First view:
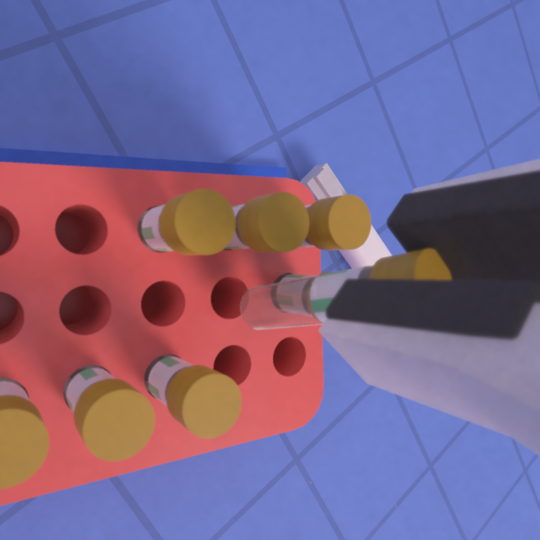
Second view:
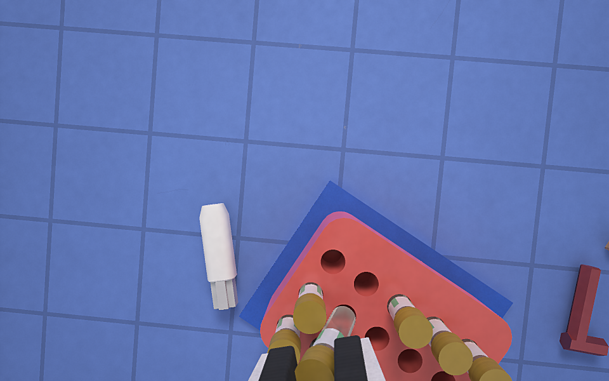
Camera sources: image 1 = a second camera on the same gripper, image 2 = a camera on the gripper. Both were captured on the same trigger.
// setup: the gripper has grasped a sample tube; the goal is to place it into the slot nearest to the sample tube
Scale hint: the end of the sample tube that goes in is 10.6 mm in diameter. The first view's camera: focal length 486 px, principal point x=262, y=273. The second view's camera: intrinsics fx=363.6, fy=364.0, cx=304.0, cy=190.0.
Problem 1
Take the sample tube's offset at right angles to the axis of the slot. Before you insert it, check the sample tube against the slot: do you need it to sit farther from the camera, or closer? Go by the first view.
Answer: Closer

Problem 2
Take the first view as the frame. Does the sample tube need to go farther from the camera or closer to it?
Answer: Closer to the camera, by 2.8 mm.

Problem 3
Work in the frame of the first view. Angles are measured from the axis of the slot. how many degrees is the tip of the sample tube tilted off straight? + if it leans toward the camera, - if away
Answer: +9°

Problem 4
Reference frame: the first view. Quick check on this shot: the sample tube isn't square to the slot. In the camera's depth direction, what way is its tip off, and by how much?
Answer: Toward the camera, 9°

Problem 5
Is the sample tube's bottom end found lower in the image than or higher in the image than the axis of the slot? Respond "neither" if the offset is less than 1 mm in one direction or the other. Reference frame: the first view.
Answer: Lower

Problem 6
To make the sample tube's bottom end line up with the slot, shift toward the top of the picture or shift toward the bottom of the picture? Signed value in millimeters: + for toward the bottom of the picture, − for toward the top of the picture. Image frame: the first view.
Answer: -1.6

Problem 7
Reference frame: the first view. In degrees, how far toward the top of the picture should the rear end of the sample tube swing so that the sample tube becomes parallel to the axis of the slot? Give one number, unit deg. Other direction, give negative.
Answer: -11

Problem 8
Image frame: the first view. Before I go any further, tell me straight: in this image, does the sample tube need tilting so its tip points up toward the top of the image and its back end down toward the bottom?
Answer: Yes

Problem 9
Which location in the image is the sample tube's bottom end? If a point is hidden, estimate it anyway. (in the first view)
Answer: x=255, y=308

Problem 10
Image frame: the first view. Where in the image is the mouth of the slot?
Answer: x=230, y=297

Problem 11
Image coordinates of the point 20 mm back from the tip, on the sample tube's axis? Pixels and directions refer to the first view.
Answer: x=314, y=300

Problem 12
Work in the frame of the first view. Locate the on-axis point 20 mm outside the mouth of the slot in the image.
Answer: x=269, y=304

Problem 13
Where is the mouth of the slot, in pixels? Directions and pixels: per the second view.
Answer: x=343, y=316

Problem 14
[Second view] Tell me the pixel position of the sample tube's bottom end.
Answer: x=343, y=317

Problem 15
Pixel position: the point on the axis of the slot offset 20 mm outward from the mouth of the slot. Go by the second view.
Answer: x=347, y=335

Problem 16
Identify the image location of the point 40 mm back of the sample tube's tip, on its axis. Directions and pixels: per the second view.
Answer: x=320, y=365

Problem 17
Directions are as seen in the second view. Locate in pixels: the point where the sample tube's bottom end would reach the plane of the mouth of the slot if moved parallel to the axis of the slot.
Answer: x=342, y=309

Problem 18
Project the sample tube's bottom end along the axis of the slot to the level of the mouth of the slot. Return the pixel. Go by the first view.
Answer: x=238, y=305
